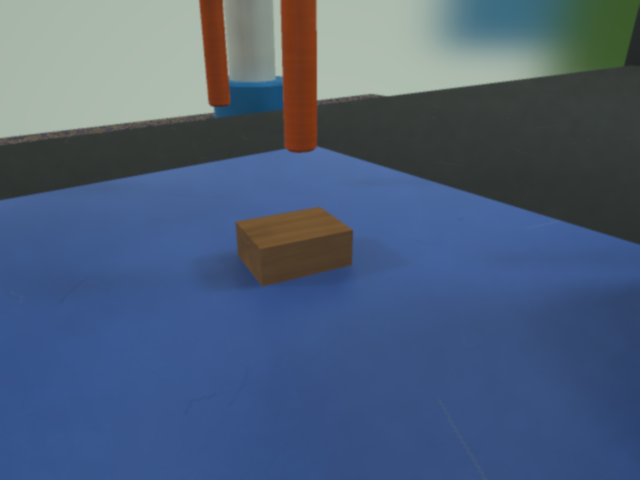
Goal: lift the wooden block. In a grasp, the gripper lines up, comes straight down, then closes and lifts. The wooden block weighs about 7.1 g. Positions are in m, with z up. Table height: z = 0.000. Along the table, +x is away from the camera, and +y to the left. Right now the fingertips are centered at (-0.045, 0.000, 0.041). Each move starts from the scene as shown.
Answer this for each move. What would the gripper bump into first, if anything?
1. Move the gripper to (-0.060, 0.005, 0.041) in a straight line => Nothing
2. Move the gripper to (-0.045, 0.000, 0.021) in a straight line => Nothing
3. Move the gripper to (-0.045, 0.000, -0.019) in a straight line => The wooden block
